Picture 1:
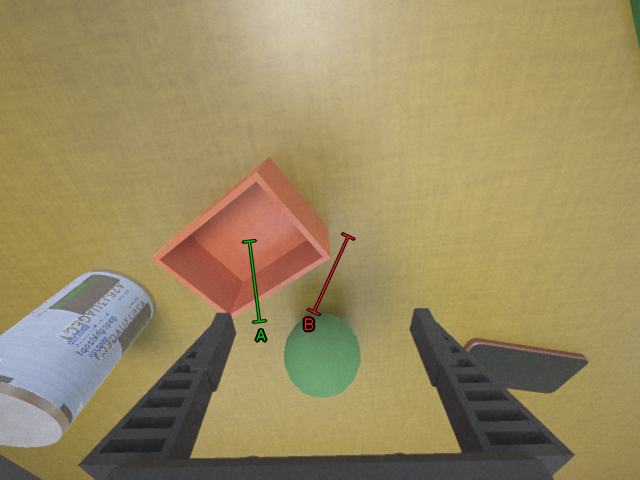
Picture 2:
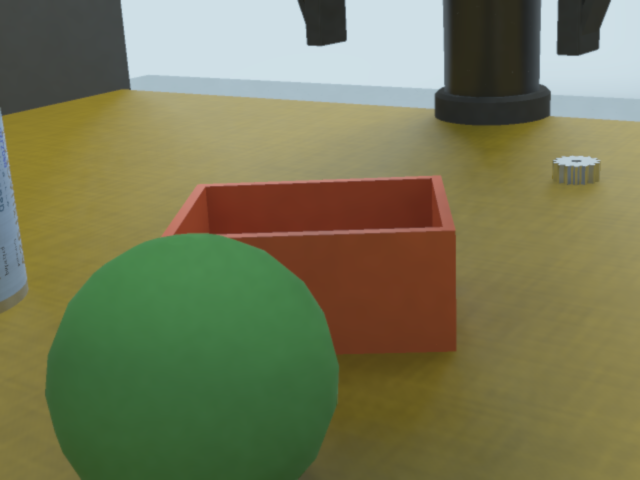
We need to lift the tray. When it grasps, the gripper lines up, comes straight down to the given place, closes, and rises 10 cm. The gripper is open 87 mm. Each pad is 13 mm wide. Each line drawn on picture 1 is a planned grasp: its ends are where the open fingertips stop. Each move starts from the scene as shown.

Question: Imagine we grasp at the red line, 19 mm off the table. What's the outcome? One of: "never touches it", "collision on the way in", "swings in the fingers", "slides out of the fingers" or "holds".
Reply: collision on the way in

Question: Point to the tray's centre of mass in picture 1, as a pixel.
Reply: [250, 239]

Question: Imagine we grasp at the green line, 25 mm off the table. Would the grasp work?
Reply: Yes.
